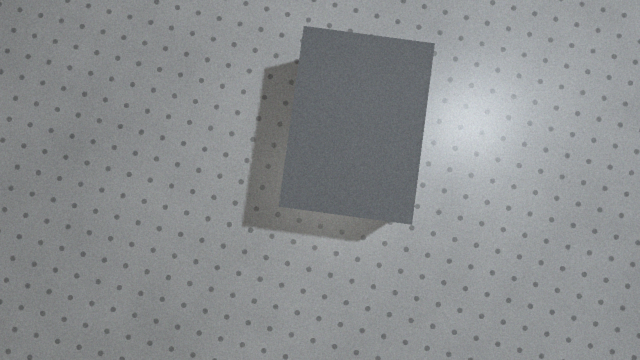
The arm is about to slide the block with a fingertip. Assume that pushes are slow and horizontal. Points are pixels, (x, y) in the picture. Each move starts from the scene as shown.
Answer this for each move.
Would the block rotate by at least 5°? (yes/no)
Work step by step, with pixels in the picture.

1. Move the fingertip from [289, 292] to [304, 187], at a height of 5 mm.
Center of mass: [353, 131]
Looking along the push, its line passes 20 mm left of the center of mass.
Pushing on the left turns it clockwise.
Answer: yes

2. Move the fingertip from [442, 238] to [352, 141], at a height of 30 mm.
Center of mass: [353, 131]
Looking along the push, its line passes 5 mm left of the center of mass.
Pushing on the left turns it clockwise.
Answer: yes
